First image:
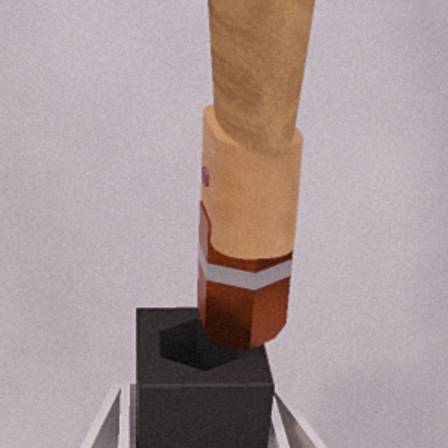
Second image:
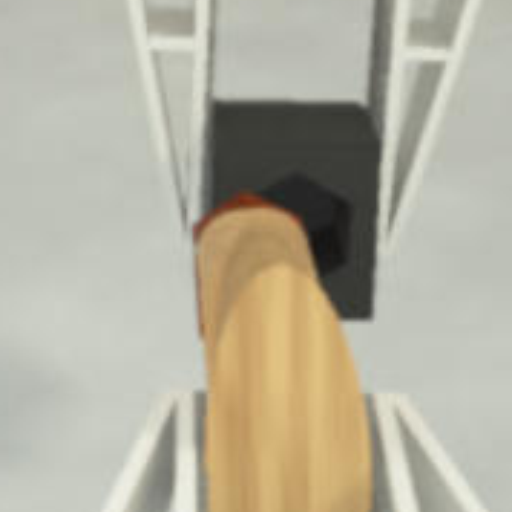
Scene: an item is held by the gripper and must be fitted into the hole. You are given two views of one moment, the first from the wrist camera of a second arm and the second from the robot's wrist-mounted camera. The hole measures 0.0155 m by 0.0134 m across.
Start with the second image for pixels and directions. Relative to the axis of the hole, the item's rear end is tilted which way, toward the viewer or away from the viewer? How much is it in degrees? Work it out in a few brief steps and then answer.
If it were straight, the item would be seen about 18° from end-on
It's seen about 18° from end-on
Its rear end leans 18 - 18 = 0°
Final answer: 0°

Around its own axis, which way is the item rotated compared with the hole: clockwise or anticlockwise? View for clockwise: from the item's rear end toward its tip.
Anticlockwise

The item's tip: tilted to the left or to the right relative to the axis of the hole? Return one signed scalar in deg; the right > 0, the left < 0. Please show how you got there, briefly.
Tip at [245, 243]
50 mm back along its center line: [274, 403]
If it were straight, that would be at [267, 403]
The difference has a component of 6.4 px to the right
At about 10.44 px/mm, that's 6.4 / 10.44 = 0.6 mm
Its rear end leans asin(0.6 / 50) = 1° that way, so its tip points to the left
Final answer: -1

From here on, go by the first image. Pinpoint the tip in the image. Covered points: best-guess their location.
[239, 330]

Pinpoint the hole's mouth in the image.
[201, 342]

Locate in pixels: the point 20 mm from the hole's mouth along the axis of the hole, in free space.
[206, 231]

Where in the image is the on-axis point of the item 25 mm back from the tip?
[248, 188]

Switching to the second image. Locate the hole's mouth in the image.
[295, 234]

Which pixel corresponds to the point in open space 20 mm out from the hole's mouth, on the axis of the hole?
[307, 287]

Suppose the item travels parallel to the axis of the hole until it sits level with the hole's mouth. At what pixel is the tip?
[245, 238]

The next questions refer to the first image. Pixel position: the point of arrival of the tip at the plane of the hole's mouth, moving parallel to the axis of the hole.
[239, 339]
